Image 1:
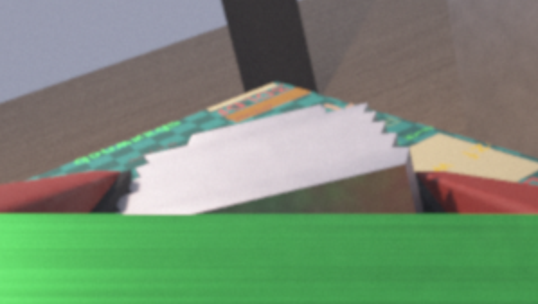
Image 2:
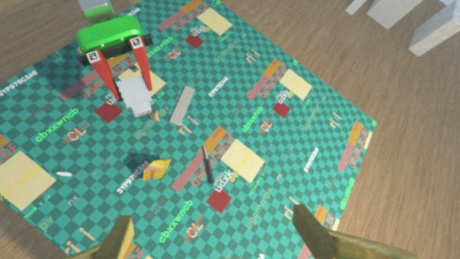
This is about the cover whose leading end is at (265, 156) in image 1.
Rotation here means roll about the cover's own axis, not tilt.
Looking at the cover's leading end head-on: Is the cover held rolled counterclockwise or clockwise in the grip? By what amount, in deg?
13.5° clockwise
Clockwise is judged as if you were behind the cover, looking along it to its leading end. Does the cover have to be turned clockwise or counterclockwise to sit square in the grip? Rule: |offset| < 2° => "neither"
clockwise
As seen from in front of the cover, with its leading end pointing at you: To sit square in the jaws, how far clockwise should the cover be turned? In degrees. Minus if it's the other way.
-13.5
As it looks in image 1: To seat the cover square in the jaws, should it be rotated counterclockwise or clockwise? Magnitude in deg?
13.5° clockwise
